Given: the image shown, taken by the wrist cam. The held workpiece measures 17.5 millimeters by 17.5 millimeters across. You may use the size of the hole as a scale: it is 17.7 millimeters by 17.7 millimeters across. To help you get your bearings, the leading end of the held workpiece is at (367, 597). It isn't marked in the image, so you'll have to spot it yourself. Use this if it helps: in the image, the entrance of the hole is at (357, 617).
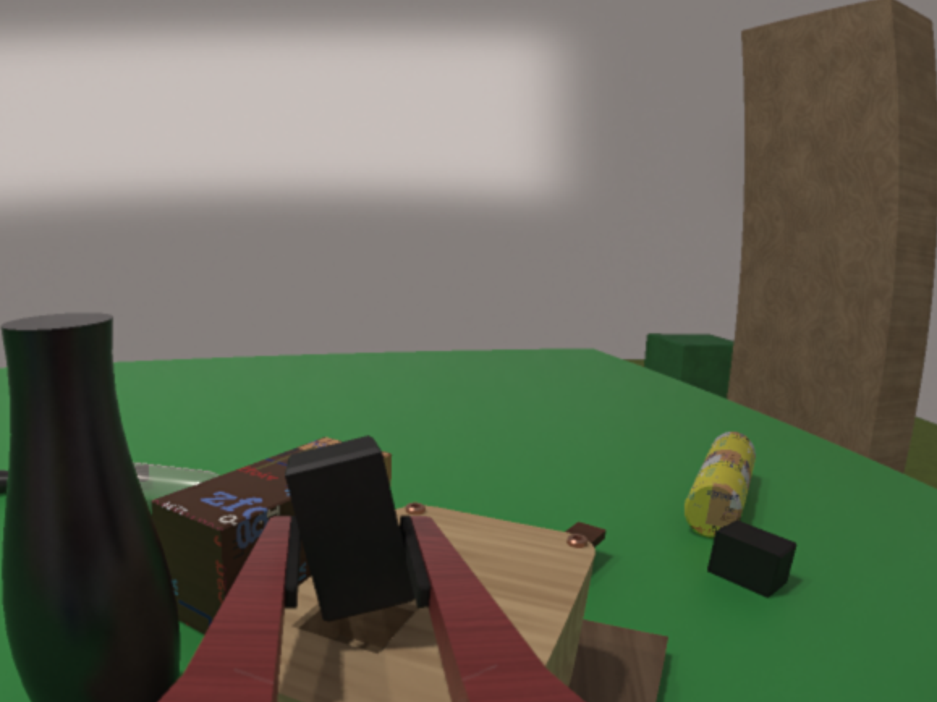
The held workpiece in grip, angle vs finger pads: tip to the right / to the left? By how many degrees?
14° right
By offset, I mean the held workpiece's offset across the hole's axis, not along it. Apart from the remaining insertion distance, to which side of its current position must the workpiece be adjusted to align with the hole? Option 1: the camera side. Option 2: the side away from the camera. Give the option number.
2
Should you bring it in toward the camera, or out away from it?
Out away from it
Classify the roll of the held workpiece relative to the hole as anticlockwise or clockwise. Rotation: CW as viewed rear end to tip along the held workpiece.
anticlockwise
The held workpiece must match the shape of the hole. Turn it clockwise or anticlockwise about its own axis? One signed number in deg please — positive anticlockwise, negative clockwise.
-33
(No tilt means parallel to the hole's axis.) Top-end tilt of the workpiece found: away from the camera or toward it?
The top end is tilted 9° away from the camera.
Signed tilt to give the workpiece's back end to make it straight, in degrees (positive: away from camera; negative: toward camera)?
-9°
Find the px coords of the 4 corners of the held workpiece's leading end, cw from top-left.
(327, 592), (401, 574), (411, 601), (328, 621)
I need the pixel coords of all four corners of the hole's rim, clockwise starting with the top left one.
(297, 625), (340, 587), (415, 608), (377, 650)
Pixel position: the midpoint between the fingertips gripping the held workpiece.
(350, 524)
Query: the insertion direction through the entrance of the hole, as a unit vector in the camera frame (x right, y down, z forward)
[0.00, 0.97, 0.26]
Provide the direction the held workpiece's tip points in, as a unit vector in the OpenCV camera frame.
[0.24, 0.97, 0.09]
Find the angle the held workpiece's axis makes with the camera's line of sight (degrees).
69
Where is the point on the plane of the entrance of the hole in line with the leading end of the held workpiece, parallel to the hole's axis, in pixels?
(366, 624)
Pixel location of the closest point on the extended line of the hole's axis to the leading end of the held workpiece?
(358, 590)
